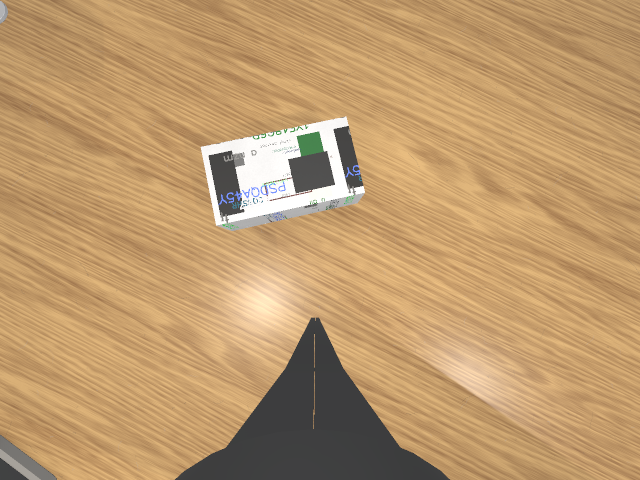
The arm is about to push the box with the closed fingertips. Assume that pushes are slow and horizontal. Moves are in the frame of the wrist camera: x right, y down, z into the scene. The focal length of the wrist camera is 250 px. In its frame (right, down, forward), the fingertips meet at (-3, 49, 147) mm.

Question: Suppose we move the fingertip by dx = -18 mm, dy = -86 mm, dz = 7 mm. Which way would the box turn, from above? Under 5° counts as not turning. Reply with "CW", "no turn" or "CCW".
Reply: no turn
